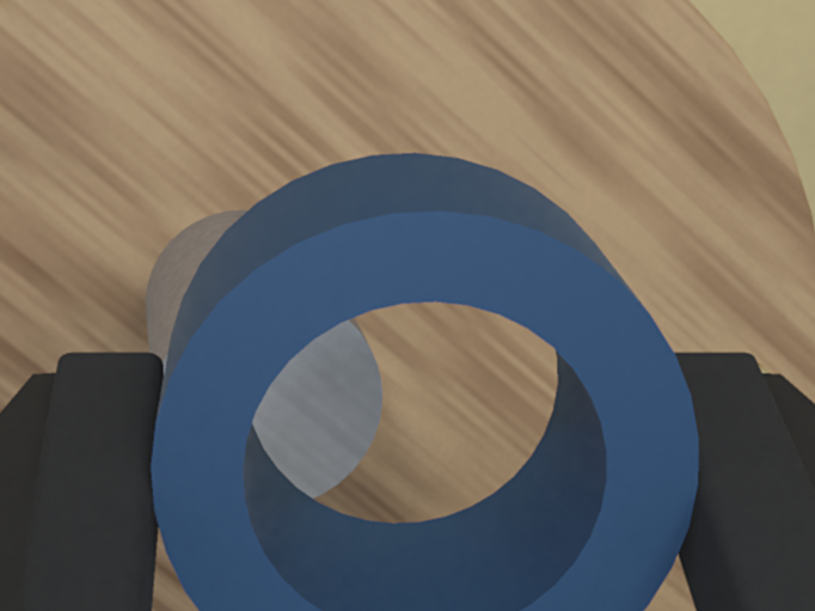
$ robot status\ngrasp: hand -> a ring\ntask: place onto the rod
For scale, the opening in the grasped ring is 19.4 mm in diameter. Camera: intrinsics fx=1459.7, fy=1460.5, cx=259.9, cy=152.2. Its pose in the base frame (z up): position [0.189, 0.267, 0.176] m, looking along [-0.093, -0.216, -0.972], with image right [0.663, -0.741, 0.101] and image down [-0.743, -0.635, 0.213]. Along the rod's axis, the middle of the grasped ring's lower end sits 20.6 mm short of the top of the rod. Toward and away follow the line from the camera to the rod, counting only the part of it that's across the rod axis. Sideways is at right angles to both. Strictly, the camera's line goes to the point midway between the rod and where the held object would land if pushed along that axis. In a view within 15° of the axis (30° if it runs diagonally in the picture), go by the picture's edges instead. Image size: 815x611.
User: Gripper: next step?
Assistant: Tilt the ring's back end 6 degrees to the right, pivoting on its leading end. Move the ring 9 mm to the left and 7 mm away from the viewer. Then slide it straight on.

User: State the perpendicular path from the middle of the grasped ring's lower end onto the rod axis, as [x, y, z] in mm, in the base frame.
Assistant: [-11.1, -1.8, 0.0]

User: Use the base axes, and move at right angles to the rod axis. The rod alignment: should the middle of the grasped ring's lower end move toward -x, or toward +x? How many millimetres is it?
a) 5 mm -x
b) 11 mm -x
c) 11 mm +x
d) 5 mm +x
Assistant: b

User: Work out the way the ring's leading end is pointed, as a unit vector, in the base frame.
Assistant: [0.08, -0.06, -0.99]

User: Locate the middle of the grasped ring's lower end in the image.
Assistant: [401, 380]

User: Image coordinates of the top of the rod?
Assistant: [268, 402]

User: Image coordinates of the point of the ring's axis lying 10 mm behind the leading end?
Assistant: [418, 448]

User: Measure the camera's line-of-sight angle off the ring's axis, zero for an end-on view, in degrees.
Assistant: 23

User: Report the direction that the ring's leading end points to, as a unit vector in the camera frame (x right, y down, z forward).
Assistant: [0.00, -0.23, 0.97]

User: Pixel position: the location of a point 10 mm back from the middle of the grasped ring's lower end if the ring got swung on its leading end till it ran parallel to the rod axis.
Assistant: [436, 445]
